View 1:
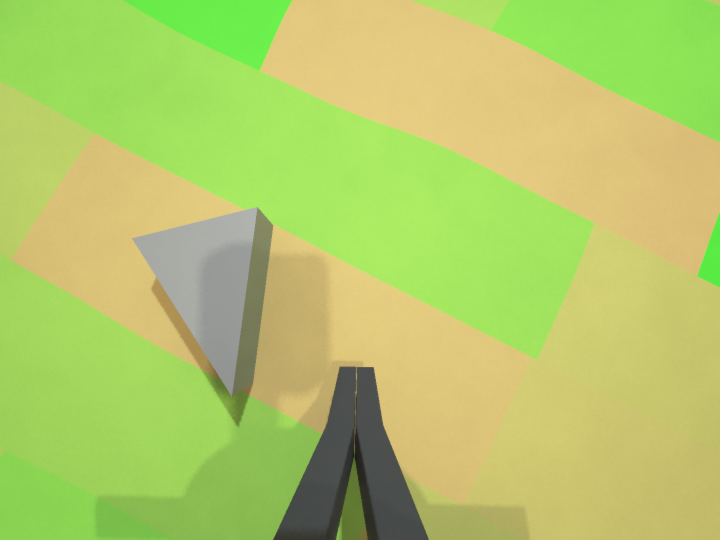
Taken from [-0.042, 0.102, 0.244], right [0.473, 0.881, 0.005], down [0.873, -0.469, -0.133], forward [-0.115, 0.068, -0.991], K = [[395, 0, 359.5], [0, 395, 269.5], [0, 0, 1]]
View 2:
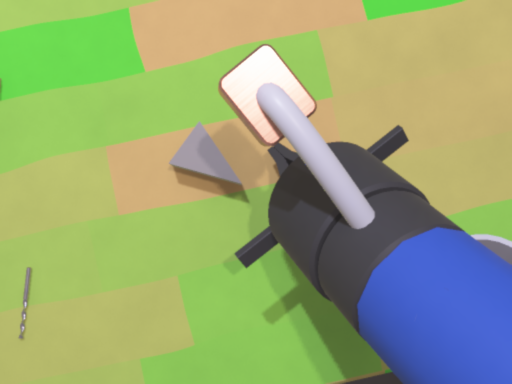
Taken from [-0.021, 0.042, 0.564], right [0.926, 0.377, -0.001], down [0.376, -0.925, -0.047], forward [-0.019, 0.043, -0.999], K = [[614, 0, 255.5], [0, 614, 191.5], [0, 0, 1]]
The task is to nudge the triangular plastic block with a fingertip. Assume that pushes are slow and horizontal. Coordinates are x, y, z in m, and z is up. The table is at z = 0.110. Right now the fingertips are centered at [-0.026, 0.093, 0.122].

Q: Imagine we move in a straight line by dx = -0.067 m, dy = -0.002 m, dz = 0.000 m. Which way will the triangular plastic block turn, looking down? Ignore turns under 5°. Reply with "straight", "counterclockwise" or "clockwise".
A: counterclockwise

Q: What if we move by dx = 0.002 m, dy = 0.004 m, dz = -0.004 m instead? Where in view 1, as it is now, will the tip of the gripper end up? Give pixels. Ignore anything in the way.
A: [371, 380]

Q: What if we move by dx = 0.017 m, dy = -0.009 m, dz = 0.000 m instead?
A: [356, 451]

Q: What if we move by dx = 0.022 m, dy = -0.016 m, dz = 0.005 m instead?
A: [342, 486]

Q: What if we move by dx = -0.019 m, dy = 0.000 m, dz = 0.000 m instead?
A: [326, 326]

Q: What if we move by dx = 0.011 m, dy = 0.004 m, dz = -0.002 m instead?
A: [385, 410]
